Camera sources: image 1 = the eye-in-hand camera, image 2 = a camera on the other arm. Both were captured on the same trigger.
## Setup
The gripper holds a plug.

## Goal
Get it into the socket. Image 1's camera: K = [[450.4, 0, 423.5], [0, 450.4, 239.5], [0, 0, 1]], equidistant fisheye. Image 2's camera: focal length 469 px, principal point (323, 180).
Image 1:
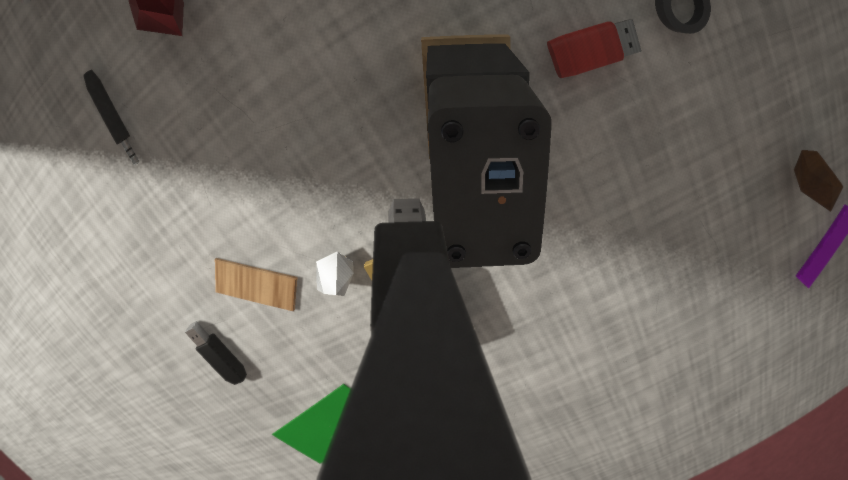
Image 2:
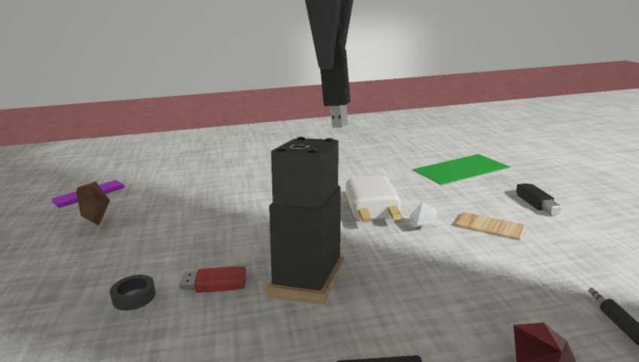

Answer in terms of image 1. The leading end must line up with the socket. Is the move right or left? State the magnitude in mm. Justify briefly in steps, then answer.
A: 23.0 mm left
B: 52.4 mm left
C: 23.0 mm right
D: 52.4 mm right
Leading end at (406, 212), socket at (502, 175)
Gap along the axis ≈ 12.2 mm
Pushed straight in, it lands at (409, 186)
Its miss has a component of 94.4 px left
Scale that way ≈ 4.11 px/mm
Offset = 94.4 / 4.11 = 23.0 mm
=> C
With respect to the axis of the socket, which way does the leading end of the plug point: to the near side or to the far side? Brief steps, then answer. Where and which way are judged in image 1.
Leading end at (406, 212)
10 mm back along its center line: (408, 236)
If it were straight, that would be at (404, 238)
The difference has a component of 1.5 px to the near side
At about 4.08 px/mm, that's 1.5 / 4.08 = 0.4 mm
Its back end leans asin(0.4 / 10) = 2° that way, so its leading end points to the far side
=> Far side
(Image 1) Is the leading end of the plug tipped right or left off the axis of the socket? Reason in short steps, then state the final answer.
Leading end at (406, 212)
10 mm back along its center line: (408, 236)
If it were straight, that would be at (404, 238)
The difference has a component of 4.4 px right
At about 4.89 px/mm, that's 4.4 / 4.89 = 0.9 mm
Its back end leans asin(0.9 / 10) = 5° that way, so its leading end points left
=> Left
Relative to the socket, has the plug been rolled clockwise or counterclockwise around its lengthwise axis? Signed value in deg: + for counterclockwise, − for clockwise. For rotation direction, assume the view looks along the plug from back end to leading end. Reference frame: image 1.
-4
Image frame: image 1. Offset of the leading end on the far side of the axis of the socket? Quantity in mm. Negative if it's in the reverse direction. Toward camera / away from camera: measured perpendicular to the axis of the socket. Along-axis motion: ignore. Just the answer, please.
0.7
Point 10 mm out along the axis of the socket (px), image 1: (508, 196)
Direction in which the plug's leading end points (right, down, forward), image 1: [-0.07, -0.53, 0.84]
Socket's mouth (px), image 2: (298, 146)
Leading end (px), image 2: (339, 126)
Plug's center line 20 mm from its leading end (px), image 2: (335, 89)
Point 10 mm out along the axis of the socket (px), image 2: (298, 129)
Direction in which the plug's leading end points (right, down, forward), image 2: [0.10, 0.96, 0.28]
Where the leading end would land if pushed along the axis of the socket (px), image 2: (339, 148)
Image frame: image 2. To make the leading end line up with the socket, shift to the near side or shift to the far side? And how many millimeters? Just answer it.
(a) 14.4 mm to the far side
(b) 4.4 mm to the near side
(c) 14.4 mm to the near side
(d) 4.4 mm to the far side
d
